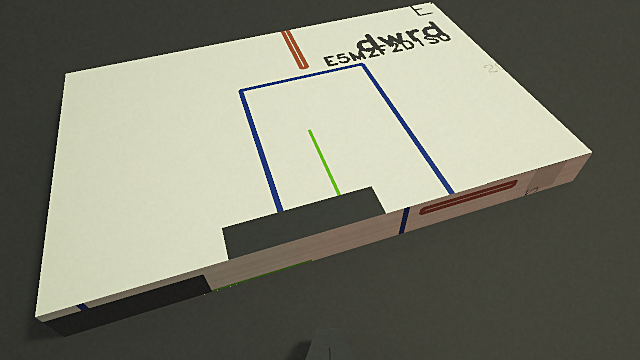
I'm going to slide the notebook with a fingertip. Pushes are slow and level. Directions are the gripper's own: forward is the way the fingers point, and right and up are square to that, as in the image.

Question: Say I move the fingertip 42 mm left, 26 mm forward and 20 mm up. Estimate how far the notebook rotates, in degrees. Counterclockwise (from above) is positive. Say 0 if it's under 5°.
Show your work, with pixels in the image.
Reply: The push goes from (329, 339) to (177, 223).
In the image, it goes mostly left.
The center of mass is at (299, 123).
The push's line passes below the center of mass.
Pushing left, below the center of mass, turns it clockwise.
Answer: -15
